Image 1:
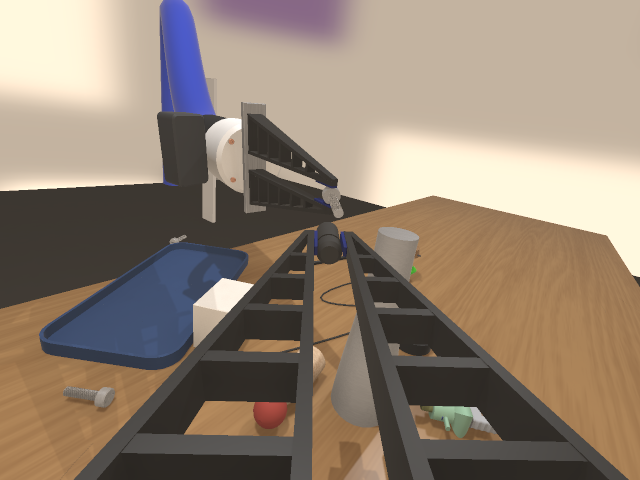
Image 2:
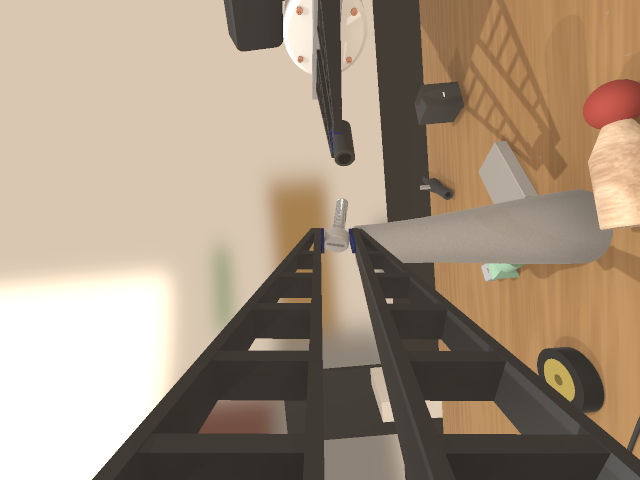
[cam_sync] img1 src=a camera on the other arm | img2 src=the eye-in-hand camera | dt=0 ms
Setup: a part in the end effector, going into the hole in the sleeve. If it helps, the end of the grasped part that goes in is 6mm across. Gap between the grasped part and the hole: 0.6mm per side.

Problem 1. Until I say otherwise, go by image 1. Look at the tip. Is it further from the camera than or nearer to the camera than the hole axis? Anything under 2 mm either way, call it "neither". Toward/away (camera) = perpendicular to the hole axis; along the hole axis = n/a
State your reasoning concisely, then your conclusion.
Image 1: tip at (338, 213), hole at (327, 231)
Image 2: tip at (342, 202), hole at (344, 158)
Let g be the gap along the axis, d the offset away from image 1's camera, and s the offset to the right in image 1
s ≈ 7.7 mm
In image 1 it looks 9.7 mm out along the axis: 0.35 g - 0.93 d + 0.07 s = 9.7
In image 2 it looks 21.0 mm out along the axis: 0.67 g + 0.3 d + 0.68 s = 21.0
Solving: g = 23.9 mm, d = -0.9 mm
=> neither

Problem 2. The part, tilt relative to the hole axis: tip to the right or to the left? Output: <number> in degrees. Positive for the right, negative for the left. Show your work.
Tip at (338, 213)
20 mm back along its center line: (332, 198)
If it were straight, that would be at (336, 204)
The difference has a component of 2.9 px to the left
At about 1.58 px/mm, that's 2.9 / 1.58 = 1.8 mm
Its rear end leans asin(1.8 / 20) = 5° that way, so its tip points to the right
=> +5

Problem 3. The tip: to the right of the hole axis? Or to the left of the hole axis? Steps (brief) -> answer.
Tip at (338, 213), hole at (327, 231)
Gap along the axis ≈ 23.9 mm
Pushed straight in, it lands at (342, 227)
Its miss has a component of 15.3 px to the right
Scale that way ≈ 1.98 px/mm
Offset = 15.3 / 1.98 = 7.7 mm
=> Right

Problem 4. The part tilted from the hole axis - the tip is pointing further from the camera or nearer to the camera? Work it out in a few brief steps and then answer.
Tip at (338, 213)
20 mm back along its center line: (332, 198)
If it were straight, that would be at (336, 204)
The difference has a component of 6.6 px nearer to the camera
At about 1.53 px/mm, that's 6.6 / 1.53 = 4.3 mm
Its rear end leans asin(4.3 / 20) = 12° that way, so its tip points further from the camera
=> Further

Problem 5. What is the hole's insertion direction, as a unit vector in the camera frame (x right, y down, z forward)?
[0.01, 0.38, -0.93]

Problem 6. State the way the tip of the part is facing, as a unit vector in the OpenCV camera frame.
[0.14, 0.55, -0.83]

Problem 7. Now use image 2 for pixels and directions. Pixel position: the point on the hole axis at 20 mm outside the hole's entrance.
(348, 186)

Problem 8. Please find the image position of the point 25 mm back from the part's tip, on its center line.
(336, 238)

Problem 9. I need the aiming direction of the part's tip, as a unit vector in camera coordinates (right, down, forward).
[0.15, -0.73, 0.66]

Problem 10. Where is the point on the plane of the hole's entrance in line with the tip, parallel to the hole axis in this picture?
(338, 169)

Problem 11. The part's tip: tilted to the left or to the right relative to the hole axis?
Right

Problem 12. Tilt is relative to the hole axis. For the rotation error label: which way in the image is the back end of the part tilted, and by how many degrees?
Left, 9°
